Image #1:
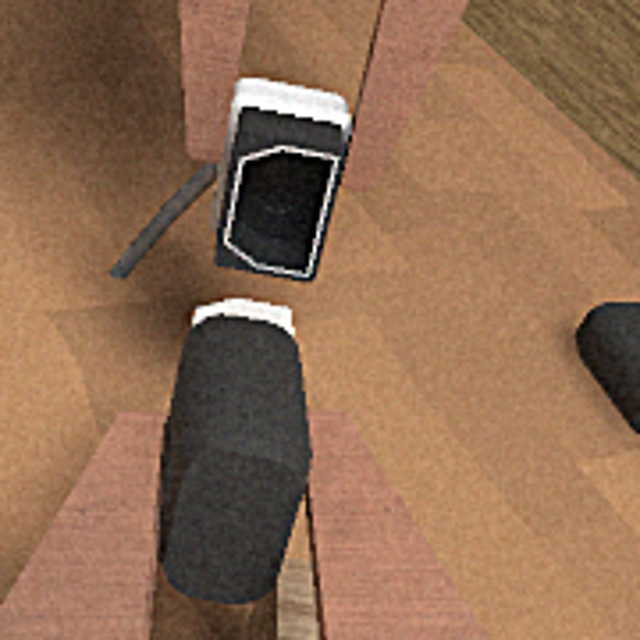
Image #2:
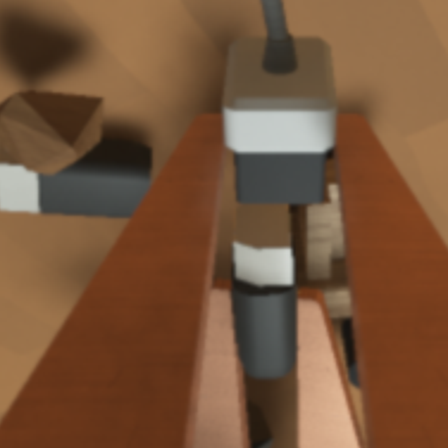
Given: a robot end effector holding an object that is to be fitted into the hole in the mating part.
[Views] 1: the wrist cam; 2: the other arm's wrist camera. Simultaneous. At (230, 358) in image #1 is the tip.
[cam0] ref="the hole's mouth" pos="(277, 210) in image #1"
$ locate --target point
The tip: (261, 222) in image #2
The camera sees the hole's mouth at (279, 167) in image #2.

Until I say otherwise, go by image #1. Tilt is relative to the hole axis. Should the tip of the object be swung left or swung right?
It should be swung right.
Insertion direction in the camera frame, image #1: [0.03, -0.59, 0.81]
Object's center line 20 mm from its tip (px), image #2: (265, 284)
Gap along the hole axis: 26.9 mm
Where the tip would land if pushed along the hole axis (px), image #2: (260, 132)
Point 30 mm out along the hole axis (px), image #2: (279, 269)
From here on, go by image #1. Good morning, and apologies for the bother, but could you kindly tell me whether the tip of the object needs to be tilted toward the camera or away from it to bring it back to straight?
Toward
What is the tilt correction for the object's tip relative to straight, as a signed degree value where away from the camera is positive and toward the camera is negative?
-3.9°
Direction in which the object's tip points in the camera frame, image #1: [-0.01, -0.53, 0.85]
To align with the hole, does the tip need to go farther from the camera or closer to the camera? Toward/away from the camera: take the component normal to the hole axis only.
Closer
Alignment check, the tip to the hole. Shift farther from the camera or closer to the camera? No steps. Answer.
Closer
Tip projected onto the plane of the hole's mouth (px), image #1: (237, 275)
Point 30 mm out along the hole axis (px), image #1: (277, 298)
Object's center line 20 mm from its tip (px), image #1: (231, 427)
